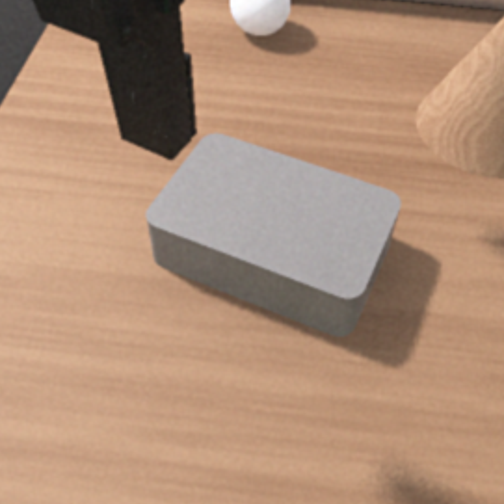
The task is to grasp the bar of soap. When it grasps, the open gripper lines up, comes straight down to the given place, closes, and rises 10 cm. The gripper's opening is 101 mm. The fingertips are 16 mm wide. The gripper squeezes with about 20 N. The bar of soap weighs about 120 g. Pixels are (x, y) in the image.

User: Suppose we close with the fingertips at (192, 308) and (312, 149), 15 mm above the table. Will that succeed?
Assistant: Yes.
